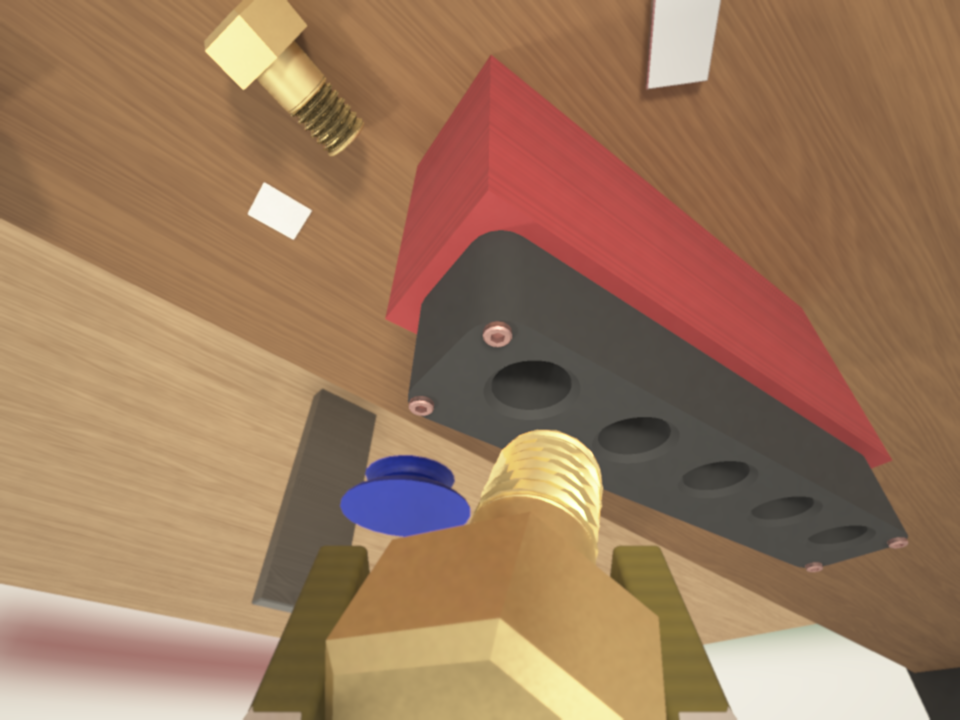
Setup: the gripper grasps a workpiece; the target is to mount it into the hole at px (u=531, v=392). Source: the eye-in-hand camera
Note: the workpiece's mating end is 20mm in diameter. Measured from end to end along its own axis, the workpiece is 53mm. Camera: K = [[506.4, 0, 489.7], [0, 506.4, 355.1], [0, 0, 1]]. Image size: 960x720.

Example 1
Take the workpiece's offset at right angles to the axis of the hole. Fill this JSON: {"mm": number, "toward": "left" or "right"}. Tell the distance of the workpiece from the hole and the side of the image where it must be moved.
{"mm": 2.5, "toward": "left"}
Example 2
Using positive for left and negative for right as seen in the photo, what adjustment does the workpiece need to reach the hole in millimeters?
+2.5 mm
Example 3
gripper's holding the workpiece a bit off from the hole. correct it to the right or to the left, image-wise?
to the left
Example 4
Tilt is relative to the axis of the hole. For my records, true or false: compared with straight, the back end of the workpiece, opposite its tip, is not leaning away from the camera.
True
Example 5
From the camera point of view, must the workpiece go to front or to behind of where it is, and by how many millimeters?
To behind, 20.3 mm
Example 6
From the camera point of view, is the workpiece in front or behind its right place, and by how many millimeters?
In front, 20.3 mm
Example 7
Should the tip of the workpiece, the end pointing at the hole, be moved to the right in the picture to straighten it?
No
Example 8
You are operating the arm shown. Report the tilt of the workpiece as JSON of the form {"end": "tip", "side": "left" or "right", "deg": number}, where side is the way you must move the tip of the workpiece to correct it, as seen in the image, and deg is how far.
{"end": "tip", "side": "left", "deg": 11}
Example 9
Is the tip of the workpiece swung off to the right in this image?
Yes.
